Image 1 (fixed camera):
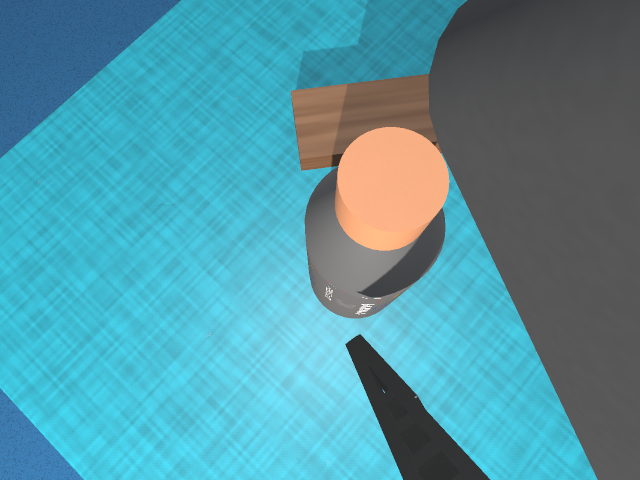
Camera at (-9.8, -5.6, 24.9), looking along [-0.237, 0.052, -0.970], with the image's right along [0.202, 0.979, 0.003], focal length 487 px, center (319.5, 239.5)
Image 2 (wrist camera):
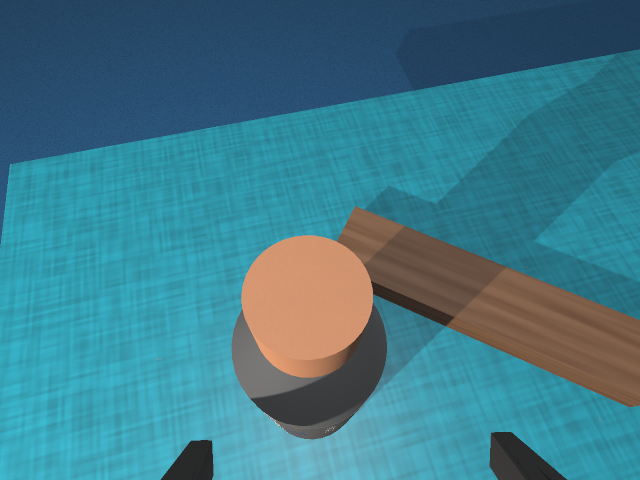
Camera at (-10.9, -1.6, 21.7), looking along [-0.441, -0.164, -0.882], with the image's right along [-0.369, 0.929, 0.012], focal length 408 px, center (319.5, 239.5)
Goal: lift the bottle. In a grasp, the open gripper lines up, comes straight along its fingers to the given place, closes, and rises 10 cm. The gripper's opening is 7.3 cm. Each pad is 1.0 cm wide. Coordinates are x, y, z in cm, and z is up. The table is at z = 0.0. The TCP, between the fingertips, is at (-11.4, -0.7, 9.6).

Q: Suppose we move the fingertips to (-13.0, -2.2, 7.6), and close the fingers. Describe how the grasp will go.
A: It's held firmly, and lifts cleanly.
